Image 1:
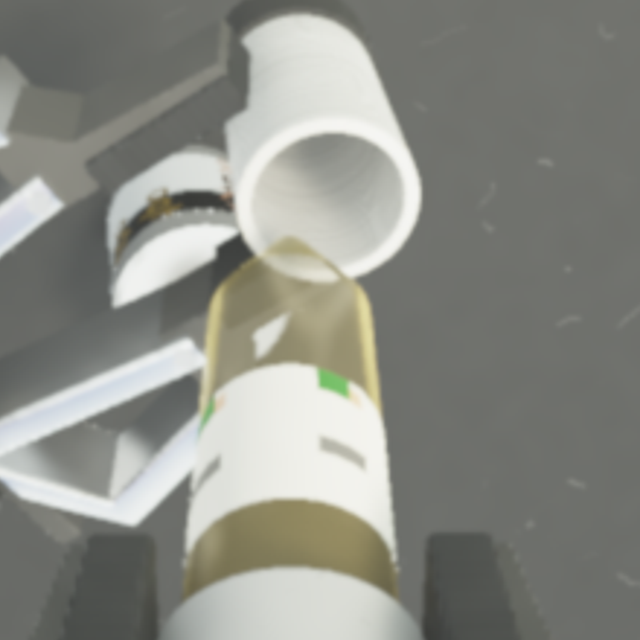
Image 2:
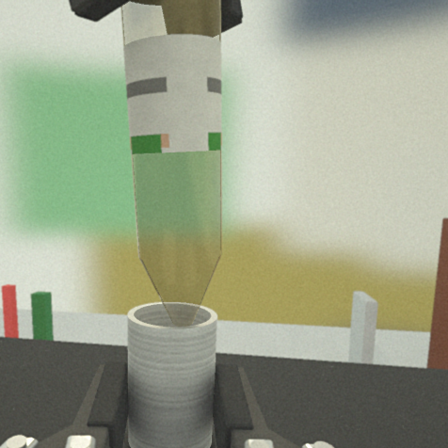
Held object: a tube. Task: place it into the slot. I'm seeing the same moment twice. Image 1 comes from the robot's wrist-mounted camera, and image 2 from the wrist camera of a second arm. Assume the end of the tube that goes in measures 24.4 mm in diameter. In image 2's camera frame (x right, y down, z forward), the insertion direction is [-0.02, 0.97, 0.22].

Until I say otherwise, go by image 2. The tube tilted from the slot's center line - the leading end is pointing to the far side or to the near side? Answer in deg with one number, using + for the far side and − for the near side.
5

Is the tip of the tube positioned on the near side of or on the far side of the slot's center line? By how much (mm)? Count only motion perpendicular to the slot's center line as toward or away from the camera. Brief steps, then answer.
Image 2: leading end at (182, 322), slot at (172, 314)
Image 1: leading end at (289, 250), slot at (328, 202)
Let g be the gap along the axis, d the offset away from image 2's camera, and s the offset to the right in image 2
s ≈ 3.4 mm
In image 2 it looks -2.6 mm out along the axis: 0.95 g + 0.3 d = -2.6
In image 1 it looks -8.4 mm across the axis (right is positive): 0.95 d + 0.33 s = -8.4
Solving: g = 0.4 mm, d = -10.0 mm
Answer: near side, 10.0 mm

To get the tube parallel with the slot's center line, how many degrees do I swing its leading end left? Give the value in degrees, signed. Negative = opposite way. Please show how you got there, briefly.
Leading end at (182, 322)
50 mm back along its center line: (176, 151)
If it were straight, that would be at (187, 152)
The difference has a component of 11.1 px left
At about 3.65 px/mm, that's 11.1 / 3.65 = 3.0 mm
Its rear end leans asin(3.0 / 50) = 3° that way, so its leading end points right
Answer: 3

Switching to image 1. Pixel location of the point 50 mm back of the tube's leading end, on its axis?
(290, 441)

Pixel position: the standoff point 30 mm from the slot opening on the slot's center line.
(356, 302)

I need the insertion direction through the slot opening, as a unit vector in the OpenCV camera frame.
[-0.11, -0.55, 0.83]

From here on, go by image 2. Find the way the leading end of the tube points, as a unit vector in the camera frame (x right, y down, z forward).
[0.04, 0.95, 0.30]

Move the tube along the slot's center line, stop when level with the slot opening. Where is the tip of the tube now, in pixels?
(182, 324)

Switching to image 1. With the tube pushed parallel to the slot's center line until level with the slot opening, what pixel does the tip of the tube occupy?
(289, 249)

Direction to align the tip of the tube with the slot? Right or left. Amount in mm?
right, 8.1 mm
